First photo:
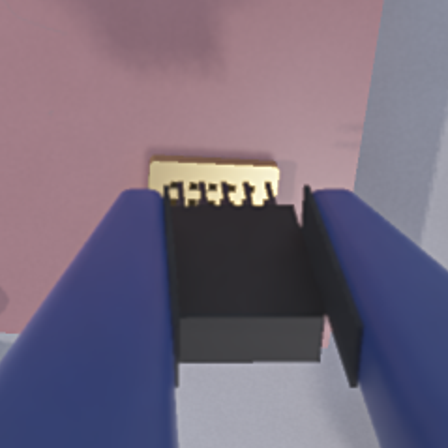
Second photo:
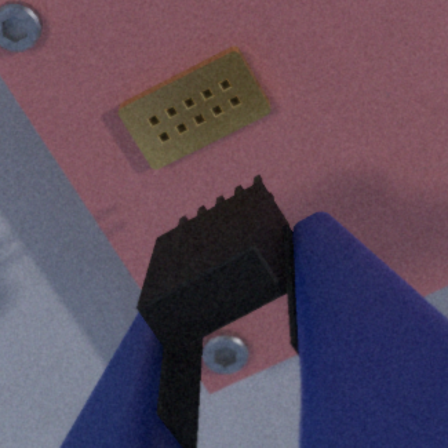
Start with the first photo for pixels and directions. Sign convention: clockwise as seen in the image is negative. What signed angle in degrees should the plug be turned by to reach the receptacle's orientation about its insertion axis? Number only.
-3.2

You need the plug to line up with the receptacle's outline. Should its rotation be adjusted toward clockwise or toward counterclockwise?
It should be adjusted toward clockwise.

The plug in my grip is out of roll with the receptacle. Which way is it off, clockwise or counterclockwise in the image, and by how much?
Counterclockwise, by 3.2°.

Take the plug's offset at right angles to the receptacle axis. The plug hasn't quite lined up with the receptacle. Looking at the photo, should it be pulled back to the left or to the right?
It should be pulled back to the left.

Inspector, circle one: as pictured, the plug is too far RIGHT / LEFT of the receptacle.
Right

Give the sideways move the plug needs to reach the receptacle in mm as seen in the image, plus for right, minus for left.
-1.5 mm

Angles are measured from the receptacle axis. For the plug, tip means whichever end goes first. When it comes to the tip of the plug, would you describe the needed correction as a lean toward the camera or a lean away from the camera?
Away

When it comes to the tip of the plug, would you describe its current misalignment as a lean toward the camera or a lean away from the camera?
Toward

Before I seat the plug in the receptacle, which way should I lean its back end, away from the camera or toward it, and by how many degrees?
Toward the camera, by 5.1 degrees.

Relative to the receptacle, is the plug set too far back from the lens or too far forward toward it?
Too far forward toward the lens, 7.8 mm.

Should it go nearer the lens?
No
